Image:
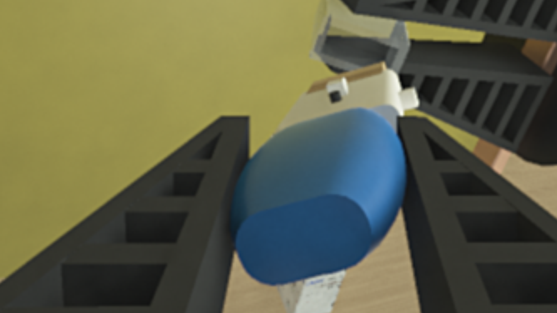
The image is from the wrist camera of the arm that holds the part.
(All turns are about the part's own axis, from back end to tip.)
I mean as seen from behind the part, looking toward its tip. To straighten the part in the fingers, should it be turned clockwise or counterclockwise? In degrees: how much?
clockwise, 17°
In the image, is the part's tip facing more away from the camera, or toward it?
away
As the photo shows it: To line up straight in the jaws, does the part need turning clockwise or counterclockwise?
clockwise
